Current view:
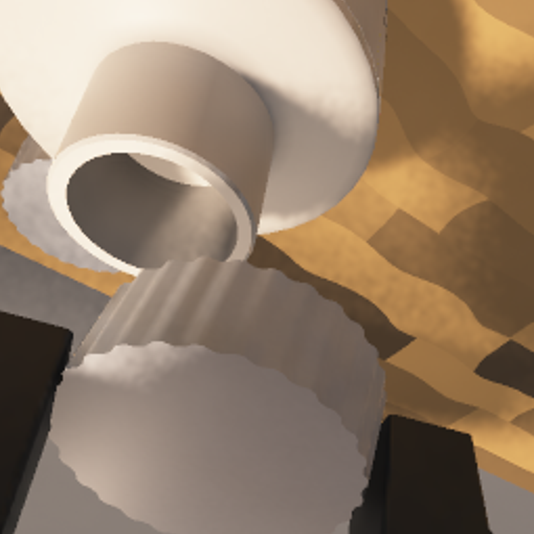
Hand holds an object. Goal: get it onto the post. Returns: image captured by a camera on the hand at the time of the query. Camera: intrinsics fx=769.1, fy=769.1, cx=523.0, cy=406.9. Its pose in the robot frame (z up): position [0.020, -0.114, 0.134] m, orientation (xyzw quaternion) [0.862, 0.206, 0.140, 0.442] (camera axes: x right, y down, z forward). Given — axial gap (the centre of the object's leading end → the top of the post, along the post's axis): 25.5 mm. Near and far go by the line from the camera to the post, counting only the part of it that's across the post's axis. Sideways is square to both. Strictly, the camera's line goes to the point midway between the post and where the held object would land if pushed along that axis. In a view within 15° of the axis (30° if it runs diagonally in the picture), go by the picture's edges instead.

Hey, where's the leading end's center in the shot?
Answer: (247, 373)
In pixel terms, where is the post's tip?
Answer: (154, 218)
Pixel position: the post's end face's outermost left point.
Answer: (50, 187)
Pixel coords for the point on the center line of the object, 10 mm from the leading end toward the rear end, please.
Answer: (219, 443)
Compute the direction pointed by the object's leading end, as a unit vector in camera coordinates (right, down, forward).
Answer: [0.02, -0.71, 0.71]
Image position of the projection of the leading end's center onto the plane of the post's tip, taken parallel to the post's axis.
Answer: (277, 211)
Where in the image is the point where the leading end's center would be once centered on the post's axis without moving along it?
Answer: (103, 383)
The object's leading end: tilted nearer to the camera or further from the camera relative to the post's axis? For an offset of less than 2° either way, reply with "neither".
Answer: further
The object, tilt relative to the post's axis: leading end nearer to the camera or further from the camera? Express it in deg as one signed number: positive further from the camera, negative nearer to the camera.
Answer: 7
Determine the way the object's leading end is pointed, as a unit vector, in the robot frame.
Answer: [0.16, -0.12, -0.98]
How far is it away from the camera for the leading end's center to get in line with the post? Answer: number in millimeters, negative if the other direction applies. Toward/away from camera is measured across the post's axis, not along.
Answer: 7.4
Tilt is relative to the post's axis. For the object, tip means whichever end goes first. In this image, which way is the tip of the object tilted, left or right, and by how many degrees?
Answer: Right, 9 degrees
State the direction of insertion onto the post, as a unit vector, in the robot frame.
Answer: [0.00, 0.00, -1.00]
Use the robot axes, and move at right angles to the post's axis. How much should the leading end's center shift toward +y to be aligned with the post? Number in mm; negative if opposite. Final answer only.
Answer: -7.7
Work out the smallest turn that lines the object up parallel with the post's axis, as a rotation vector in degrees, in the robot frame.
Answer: [7, 9, 0]
